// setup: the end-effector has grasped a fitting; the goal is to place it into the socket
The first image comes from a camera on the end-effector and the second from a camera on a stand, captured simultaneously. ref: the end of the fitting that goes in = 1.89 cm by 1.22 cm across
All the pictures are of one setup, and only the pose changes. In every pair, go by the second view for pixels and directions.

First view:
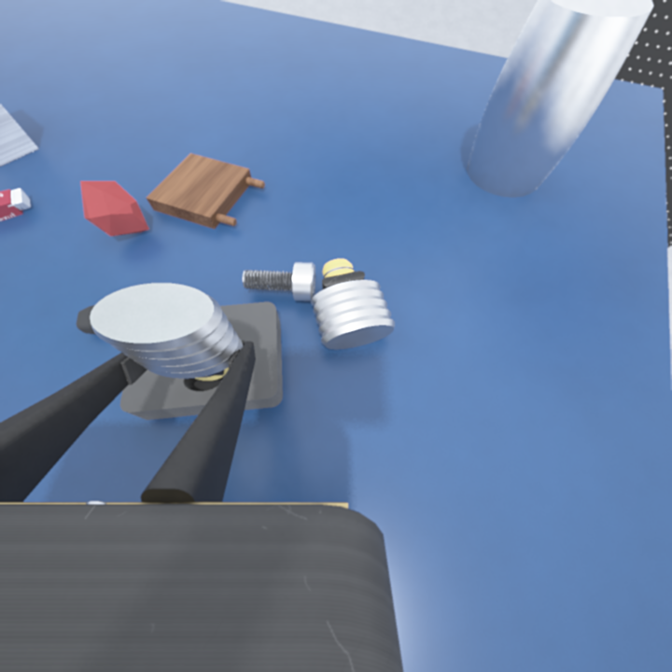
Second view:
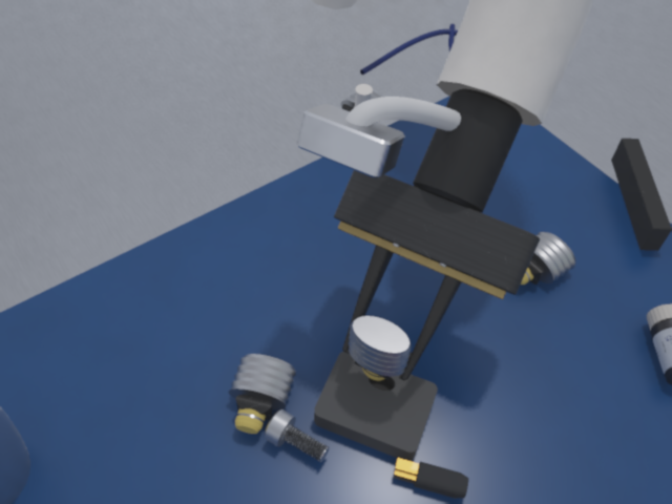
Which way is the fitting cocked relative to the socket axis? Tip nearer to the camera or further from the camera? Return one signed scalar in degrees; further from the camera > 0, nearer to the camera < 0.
0.0

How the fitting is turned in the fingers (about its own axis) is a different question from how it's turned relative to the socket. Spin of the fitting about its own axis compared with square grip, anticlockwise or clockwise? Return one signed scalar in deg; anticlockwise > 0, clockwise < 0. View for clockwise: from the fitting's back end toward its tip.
0.0

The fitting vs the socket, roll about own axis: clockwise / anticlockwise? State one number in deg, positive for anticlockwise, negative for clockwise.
-6.0

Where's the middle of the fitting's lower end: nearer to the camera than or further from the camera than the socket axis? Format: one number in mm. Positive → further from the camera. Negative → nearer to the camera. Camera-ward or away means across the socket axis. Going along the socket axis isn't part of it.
0.8

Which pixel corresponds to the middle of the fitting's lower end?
[374, 373]

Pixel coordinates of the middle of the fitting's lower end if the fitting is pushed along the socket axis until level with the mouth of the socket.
[373, 378]

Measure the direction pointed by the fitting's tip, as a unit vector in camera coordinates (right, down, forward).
[-0.04, 0.62, 0.78]

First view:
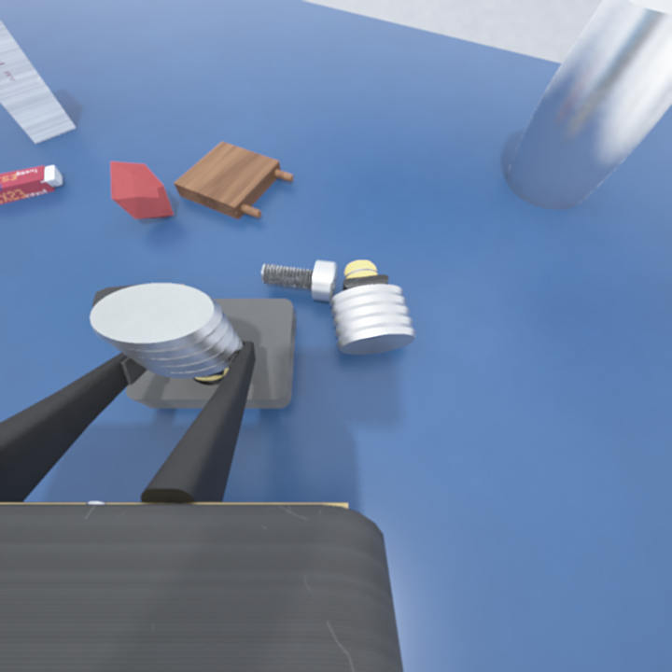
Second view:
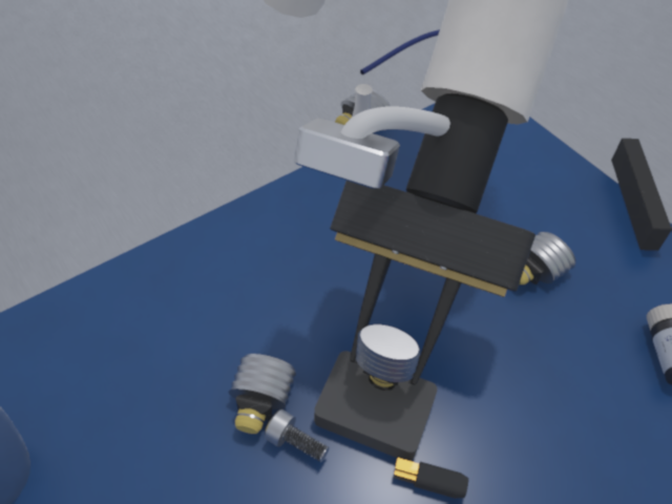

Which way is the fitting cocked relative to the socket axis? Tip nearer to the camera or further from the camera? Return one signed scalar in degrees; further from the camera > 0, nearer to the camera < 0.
0.0

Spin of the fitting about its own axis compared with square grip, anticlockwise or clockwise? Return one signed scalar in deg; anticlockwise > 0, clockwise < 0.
0.0

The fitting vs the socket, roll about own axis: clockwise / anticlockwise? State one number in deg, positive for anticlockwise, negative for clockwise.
0.0

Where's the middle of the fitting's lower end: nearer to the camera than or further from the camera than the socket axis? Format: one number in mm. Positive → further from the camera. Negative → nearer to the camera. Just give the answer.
0.0

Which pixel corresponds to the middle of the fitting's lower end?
[382, 379]

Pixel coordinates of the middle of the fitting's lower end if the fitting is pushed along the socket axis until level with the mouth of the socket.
[381, 381]

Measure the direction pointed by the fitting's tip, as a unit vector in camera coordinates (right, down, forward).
[-0.04, 0.62, 0.78]
